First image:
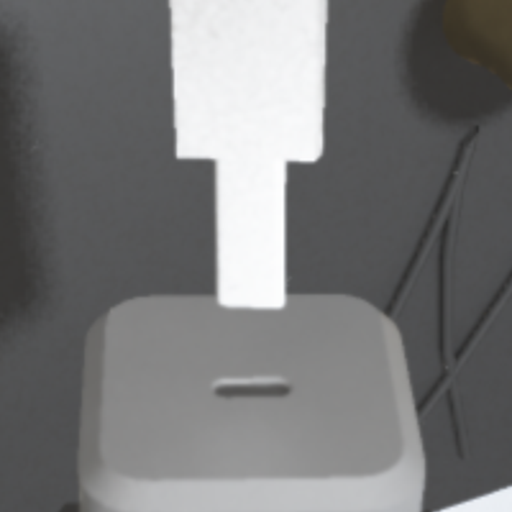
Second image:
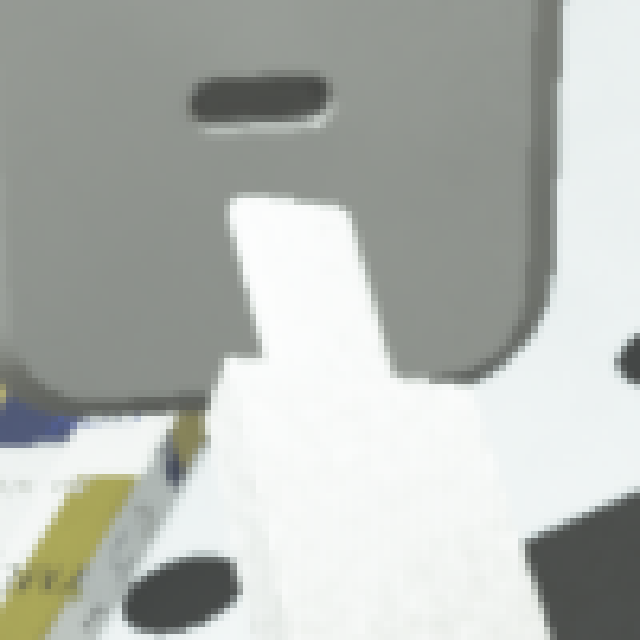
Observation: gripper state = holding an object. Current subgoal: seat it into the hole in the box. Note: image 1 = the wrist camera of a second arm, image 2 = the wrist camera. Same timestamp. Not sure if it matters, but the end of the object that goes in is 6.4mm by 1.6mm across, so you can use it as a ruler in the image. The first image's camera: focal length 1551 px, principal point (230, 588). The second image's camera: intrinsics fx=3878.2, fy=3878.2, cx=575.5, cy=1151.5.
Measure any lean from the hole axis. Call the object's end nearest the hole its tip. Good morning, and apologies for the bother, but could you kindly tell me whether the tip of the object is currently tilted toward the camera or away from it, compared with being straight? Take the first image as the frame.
Toward
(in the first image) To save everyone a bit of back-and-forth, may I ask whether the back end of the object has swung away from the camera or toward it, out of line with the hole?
Away
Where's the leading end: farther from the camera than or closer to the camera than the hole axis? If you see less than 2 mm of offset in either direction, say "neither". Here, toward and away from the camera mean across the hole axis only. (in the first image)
farther
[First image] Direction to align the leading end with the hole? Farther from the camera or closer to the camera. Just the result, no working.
closer
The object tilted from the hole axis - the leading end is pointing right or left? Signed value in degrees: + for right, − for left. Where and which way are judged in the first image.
+1.4
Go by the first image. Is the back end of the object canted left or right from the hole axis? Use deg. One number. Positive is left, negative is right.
+1.4
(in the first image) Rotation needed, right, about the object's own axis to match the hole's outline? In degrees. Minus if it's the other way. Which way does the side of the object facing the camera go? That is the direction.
+14.1
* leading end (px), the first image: (250, 304)
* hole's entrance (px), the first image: (252, 387)
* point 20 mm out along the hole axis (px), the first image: (255, 201)
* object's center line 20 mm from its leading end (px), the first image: (249, 83)
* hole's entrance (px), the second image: (261, 103)
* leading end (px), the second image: (289, 214)
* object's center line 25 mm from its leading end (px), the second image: (382, 567)
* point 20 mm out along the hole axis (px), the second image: (331, 259)
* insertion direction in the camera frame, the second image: [-0.23, -0.59, 0.78]
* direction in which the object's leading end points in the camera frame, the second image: [-0.22, -0.80, 0.56]
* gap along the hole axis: 7.5 mm
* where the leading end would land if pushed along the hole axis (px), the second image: (265, 157)
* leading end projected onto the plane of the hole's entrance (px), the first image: (249, 369)
